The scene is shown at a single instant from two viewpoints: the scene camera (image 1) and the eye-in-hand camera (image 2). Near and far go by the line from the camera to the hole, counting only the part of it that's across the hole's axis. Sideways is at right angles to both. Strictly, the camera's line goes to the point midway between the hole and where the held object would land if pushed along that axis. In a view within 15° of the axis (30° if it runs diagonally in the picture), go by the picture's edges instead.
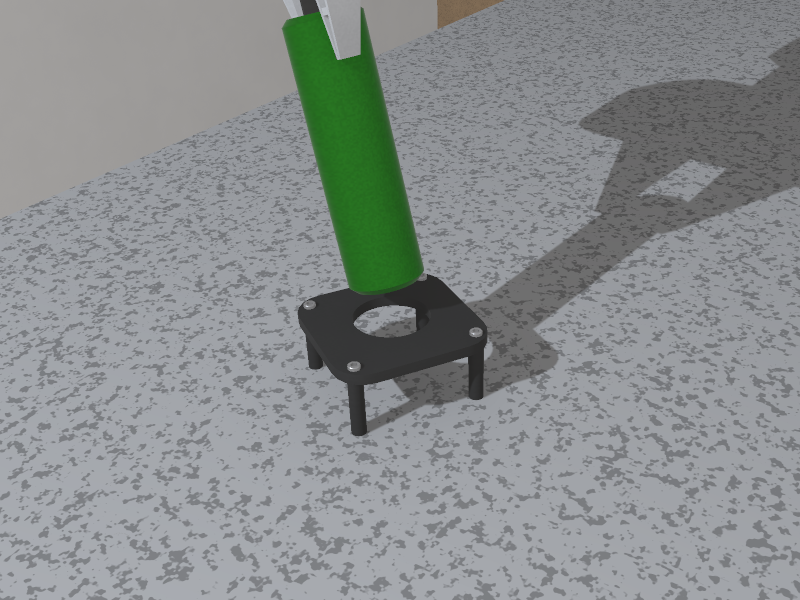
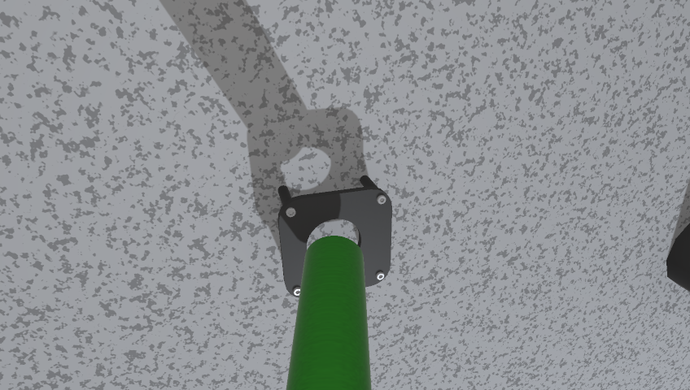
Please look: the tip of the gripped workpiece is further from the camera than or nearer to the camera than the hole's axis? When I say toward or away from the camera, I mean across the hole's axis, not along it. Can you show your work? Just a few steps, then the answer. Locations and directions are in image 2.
Image 2: tip at (334, 256), hole at (334, 244)
Image 1: tip at (387, 283), hole at (391, 316)
Let g be the gap along the axis, d the offset away from image 2's camera, and s the offset to the right in image 2
s ≈ -2.4 mm
In image 2 it looks 4.9 mm out along the axis: 0.55 g + 0.83 d + 0.01 s = 4.9
In image 1 it looks 10.8 mm out along the axis: 0.85 g - 0.35 d - 0.39 s = 10.8
Solving: g = 11.0 mm, d = -1.4 mm
Answer: Nearer

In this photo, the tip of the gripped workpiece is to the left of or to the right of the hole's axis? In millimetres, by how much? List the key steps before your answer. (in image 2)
Tip at (334, 256), hole at (334, 244)
Gap along the axis ≈ 10.9 mm
Pushed straight in, it lands at (328, 244)
Its miss has a component of 5.4 px to the left
Scale that way ≈ 2.2 px/mm
Offset = 5.4 / 2.2 = 2.5 mm
Answer: Left, 2.5 mm
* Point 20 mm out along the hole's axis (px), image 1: (388, 262)
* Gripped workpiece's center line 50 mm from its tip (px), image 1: (350, 132)
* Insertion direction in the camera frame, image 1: [0.04, 0.86, 0.51]
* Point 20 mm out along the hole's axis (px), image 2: (346, 268)
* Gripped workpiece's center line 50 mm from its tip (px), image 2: (330, 351)
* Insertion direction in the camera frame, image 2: [-0.27, -0.39, 0.88]
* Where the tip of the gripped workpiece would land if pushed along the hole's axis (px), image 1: (389, 311)
